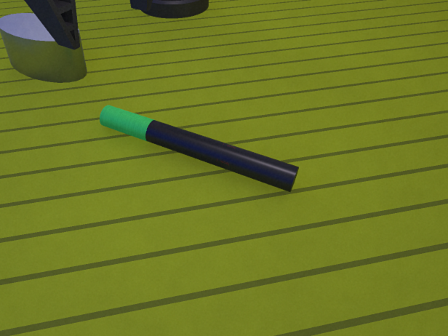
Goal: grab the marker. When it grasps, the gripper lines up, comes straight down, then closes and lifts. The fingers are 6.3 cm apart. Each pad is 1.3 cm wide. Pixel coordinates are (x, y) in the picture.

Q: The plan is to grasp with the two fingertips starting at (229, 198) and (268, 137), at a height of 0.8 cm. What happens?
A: It's held firmly, and lifts cleanly.
